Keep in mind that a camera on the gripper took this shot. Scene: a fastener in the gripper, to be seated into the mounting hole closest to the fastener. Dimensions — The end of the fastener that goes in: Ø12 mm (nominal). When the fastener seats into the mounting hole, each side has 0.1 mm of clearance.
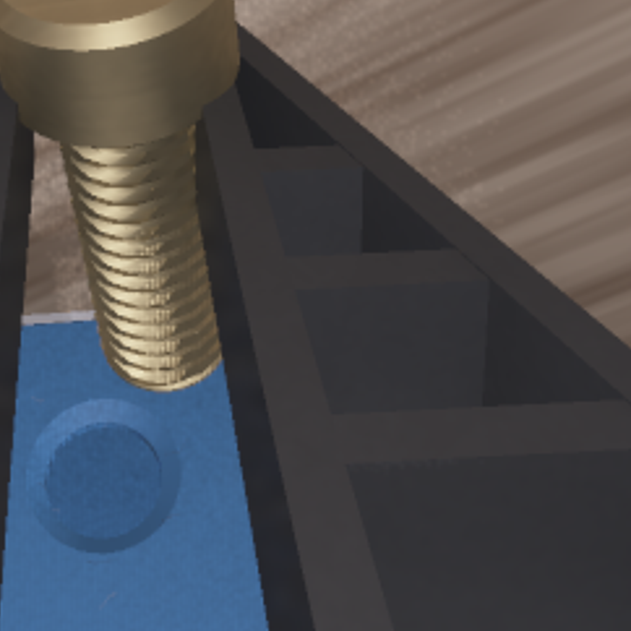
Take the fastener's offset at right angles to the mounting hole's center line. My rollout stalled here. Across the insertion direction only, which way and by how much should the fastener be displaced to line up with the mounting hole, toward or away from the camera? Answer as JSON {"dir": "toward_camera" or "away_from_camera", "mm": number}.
{"dir": "away_from_camera", "mm": 3.1}
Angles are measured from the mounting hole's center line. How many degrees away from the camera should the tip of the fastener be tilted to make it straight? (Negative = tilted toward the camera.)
3.5°
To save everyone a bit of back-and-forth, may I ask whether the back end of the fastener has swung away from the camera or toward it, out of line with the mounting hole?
Away
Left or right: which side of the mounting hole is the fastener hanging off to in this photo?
right
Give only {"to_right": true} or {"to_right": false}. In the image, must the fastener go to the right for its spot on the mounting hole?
{"to_right": false}
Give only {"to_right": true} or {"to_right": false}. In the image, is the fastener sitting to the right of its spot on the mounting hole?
{"to_right": true}
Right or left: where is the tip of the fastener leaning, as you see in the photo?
right
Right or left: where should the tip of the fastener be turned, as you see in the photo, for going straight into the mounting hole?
left
